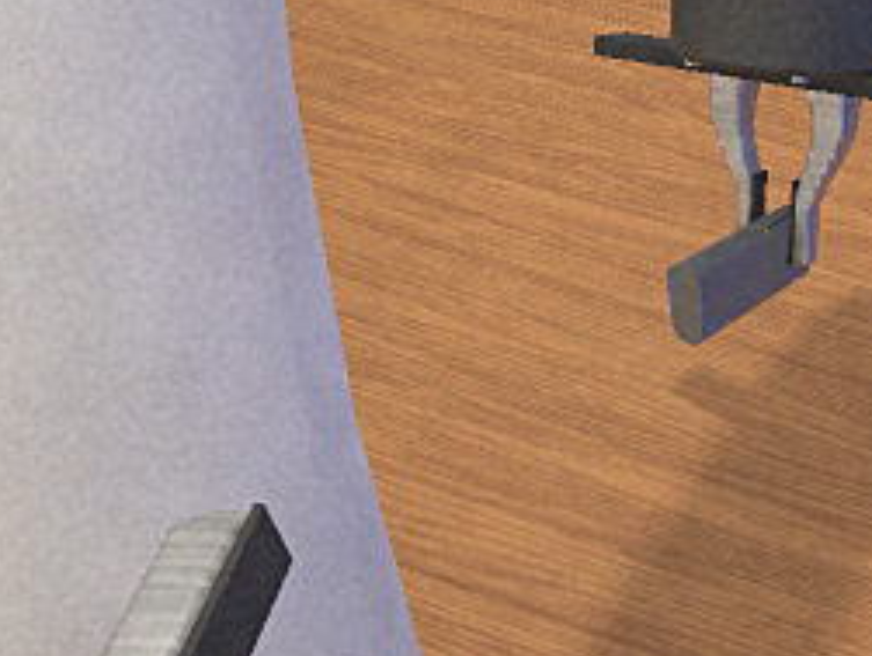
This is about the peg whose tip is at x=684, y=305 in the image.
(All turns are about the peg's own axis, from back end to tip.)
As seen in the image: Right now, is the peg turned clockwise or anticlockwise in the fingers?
Anticlockwise
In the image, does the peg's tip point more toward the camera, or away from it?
Toward
